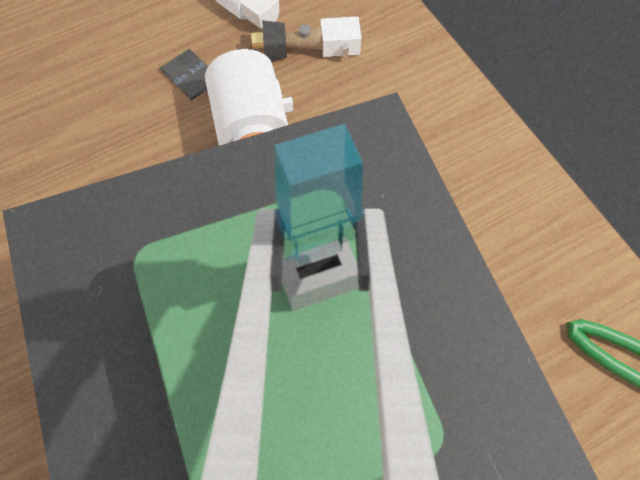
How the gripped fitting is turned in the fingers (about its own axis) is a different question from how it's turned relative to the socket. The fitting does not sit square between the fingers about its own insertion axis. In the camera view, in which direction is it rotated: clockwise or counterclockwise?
Counterclockwise
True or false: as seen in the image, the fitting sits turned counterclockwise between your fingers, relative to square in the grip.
True
